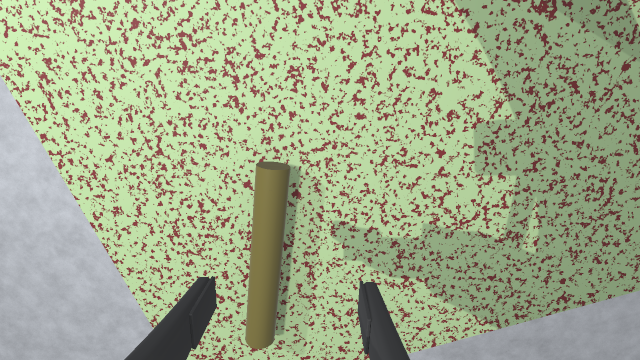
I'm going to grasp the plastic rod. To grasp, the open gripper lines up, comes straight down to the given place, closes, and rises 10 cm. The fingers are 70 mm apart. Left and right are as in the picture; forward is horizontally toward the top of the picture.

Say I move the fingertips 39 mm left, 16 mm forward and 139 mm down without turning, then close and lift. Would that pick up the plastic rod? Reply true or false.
true

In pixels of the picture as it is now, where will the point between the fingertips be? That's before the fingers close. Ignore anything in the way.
(261, 182)

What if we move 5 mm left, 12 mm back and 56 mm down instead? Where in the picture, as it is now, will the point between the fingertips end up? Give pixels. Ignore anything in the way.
(289, 256)

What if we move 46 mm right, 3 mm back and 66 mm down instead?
(363, 239)

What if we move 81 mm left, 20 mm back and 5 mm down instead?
(135, 319)

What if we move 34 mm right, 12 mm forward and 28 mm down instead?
(352, 244)

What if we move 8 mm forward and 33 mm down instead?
(293, 246)

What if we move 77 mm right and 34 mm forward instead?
(453, 230)

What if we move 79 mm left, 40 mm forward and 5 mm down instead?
(120, 214)
